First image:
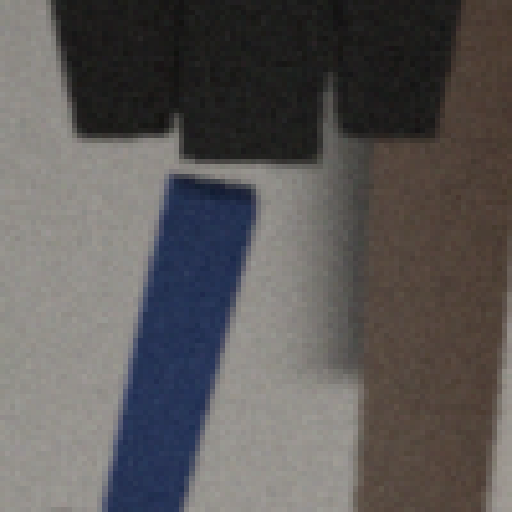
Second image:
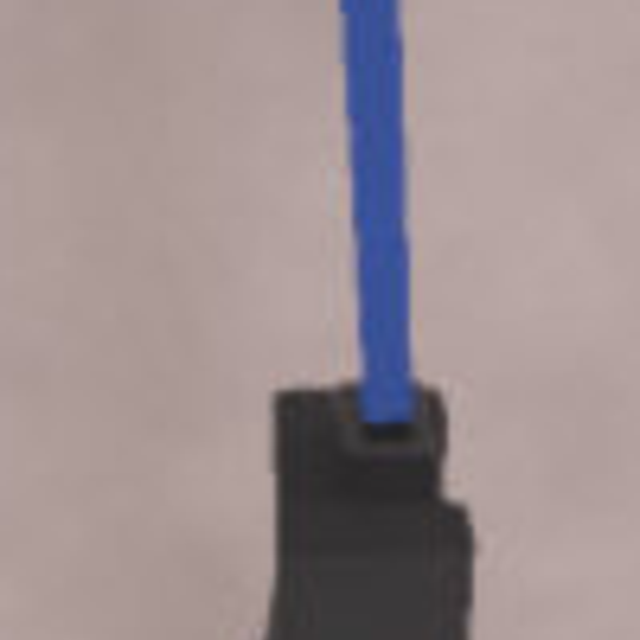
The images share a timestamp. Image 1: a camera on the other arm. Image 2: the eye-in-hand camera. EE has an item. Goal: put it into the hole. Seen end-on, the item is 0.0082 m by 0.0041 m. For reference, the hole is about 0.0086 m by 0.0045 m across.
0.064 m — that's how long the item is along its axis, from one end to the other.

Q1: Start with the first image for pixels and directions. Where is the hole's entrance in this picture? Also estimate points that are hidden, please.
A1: (249, 146)

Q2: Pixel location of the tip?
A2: (214, 185)

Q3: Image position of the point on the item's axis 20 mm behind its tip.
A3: (172, 369)

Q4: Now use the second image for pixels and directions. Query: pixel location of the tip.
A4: (388, 392)

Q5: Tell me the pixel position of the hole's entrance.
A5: (385, 414)

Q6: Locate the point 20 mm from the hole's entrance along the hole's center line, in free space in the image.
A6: (392, 209)

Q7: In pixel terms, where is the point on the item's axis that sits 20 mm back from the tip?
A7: (380, 201)

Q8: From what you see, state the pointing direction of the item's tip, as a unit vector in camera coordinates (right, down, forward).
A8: [0.06, 0.66, 0.75]

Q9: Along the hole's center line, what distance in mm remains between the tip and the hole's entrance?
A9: 4.0 mm

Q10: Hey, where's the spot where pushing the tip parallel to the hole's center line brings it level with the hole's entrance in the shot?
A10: (386, 431)

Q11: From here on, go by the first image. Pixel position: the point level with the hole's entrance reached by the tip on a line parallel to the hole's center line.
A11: (215, 145)

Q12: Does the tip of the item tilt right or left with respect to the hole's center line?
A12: right

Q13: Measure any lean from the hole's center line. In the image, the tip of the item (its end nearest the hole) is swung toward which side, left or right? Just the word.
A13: right

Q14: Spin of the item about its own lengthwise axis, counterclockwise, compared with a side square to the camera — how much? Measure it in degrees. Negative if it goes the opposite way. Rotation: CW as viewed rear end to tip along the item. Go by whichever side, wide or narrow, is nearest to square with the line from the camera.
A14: -8.4

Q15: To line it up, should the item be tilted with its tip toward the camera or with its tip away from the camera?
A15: Tilt it 4.3° with its tip toward the camera.
